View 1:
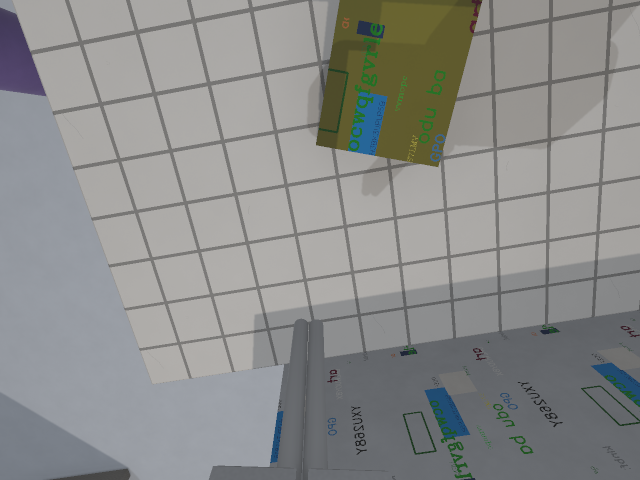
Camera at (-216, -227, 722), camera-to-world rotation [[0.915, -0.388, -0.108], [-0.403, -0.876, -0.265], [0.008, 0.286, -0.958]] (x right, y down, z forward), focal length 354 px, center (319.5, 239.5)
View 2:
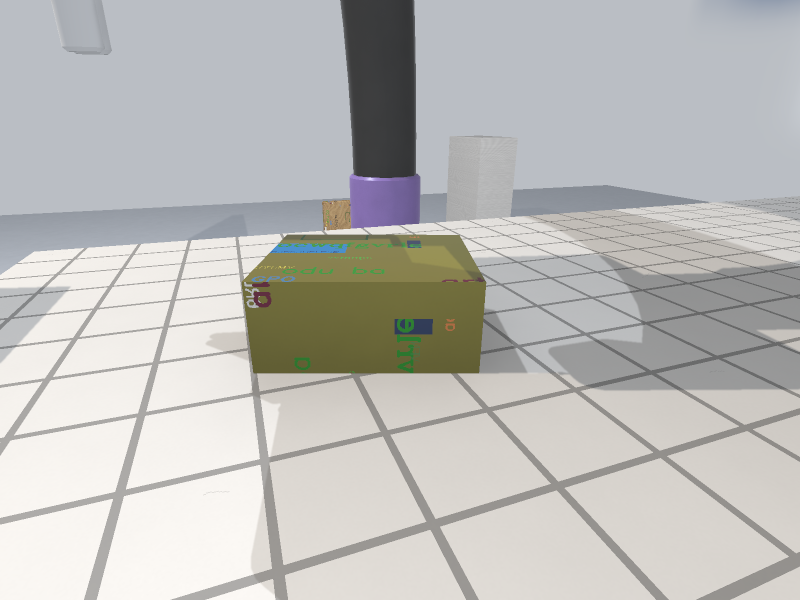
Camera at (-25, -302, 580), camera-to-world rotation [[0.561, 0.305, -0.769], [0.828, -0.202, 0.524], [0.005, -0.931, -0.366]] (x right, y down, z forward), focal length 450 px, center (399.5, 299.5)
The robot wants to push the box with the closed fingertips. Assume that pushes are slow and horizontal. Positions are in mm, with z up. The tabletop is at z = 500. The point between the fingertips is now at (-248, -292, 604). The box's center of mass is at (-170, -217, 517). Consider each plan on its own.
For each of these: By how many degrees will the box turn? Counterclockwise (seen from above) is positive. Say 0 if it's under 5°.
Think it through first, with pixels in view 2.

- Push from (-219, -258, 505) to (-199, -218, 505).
Center of mass: (370, 294)
Path: (235, 304) to (338, 299)
Looking along the push, its line passes 26 mm left of the center of mass.
Pushing on the left turns it clockwise.
Answer: -20

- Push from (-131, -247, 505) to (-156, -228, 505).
Center of mass: (370, 294)
Path: (352, 387) to (366, 341)
The line of the push goes through the center of mass.
That leaves almost no lever to turn it.
Answer: 0

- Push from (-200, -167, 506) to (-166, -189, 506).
Center of mass: (370, 294)
Path: (426, 277) to (432, 307)
Looking along the push, its line passes 26 mm left of the center of mass.
Pushing on the left turns it clockwise.
Answer: -19
